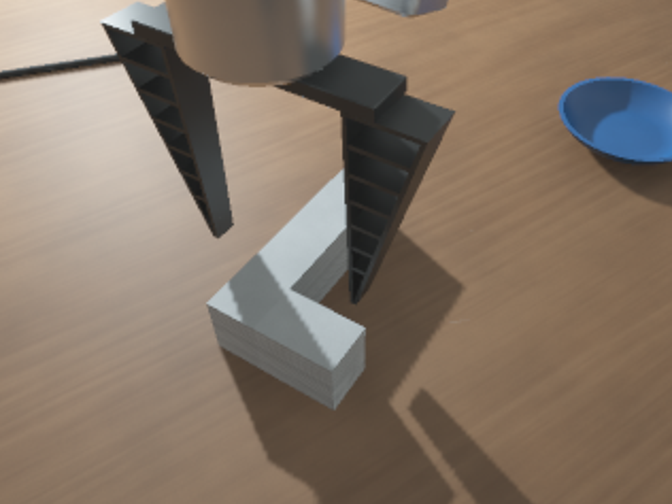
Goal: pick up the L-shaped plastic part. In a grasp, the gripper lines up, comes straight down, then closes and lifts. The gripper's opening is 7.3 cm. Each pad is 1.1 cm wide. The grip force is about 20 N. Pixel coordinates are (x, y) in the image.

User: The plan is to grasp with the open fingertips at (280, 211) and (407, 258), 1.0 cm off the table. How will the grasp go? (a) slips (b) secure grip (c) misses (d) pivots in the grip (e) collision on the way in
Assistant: b
